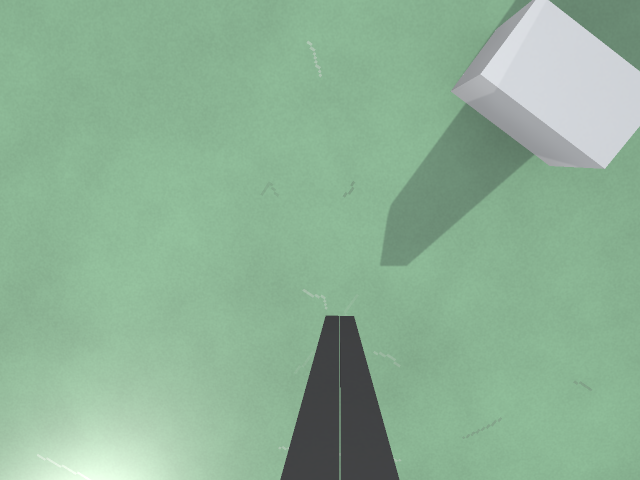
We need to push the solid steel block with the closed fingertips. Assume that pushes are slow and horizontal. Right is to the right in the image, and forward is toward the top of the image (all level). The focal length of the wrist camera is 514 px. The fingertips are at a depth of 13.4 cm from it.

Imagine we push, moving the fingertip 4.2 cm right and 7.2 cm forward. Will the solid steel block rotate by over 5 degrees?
Yes.

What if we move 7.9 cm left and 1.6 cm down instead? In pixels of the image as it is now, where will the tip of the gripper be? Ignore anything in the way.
(76, 314)

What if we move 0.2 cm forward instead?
(339, 329)

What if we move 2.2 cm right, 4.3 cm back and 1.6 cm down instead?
(411, 455)
